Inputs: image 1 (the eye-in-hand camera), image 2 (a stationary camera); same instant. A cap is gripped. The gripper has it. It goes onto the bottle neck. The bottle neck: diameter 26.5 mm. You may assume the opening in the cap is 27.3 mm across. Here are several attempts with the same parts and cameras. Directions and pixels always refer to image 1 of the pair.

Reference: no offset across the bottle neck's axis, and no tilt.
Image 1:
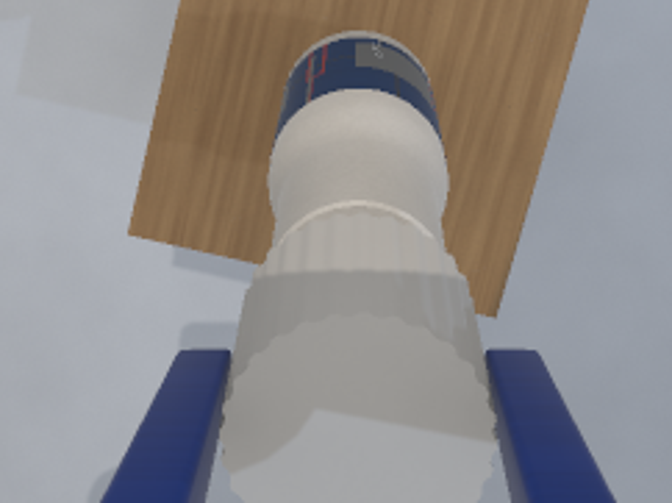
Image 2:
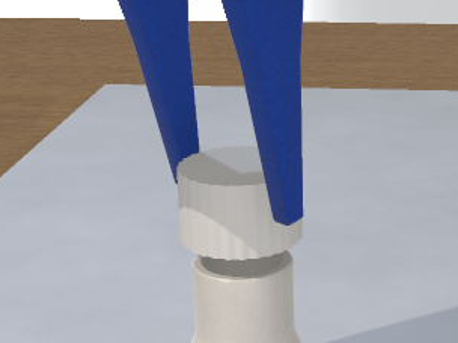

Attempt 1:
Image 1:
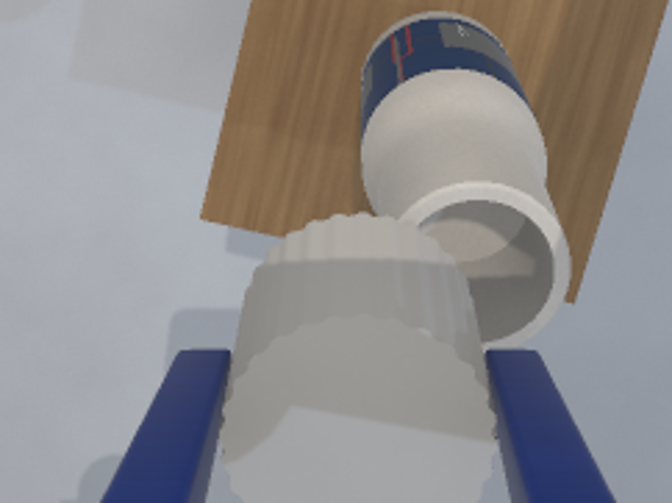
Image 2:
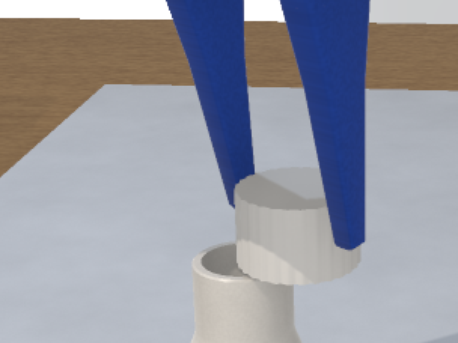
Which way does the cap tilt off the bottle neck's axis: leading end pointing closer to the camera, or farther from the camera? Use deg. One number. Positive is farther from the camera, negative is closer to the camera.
0
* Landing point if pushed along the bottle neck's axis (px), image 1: (358, 303)

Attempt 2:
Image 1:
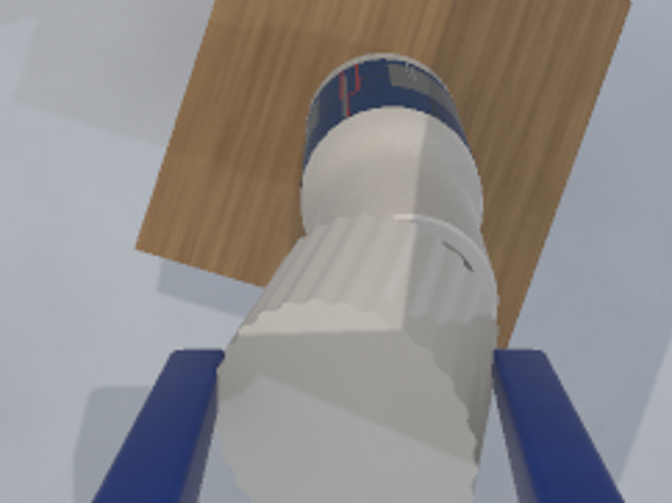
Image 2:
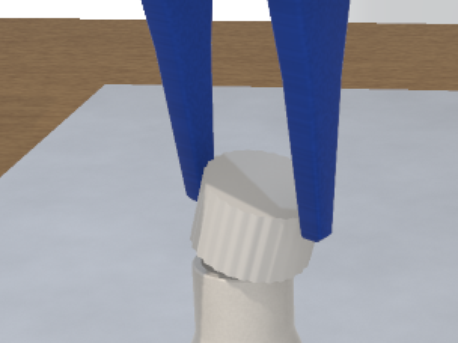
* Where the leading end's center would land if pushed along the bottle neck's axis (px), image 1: (380, 303)

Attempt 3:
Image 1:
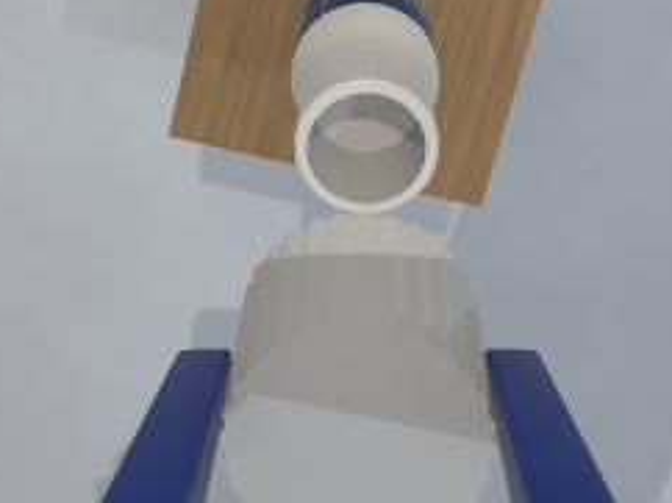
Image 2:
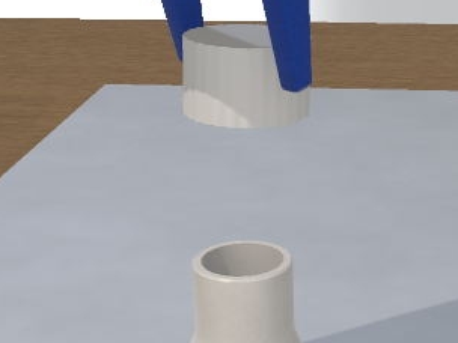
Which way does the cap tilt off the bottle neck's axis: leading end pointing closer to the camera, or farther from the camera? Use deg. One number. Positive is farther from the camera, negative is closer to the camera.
-3
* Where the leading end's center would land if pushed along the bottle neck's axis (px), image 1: (359, 158)

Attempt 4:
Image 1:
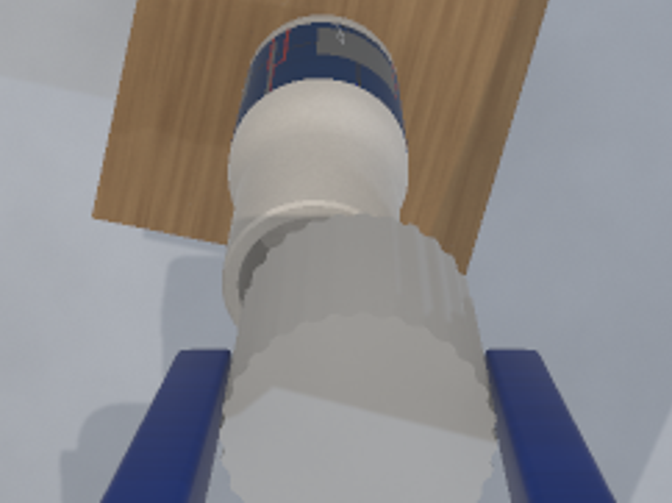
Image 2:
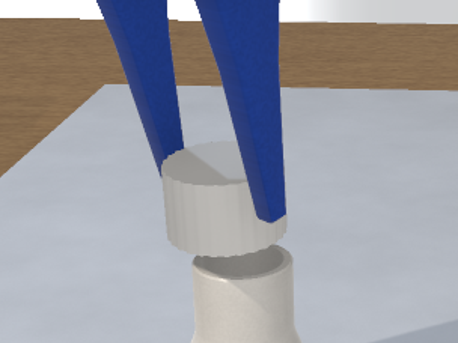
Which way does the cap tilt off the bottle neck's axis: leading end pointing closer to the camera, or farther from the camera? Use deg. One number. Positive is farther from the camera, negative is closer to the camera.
3
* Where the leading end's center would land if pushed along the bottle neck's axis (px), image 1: (357, 288)
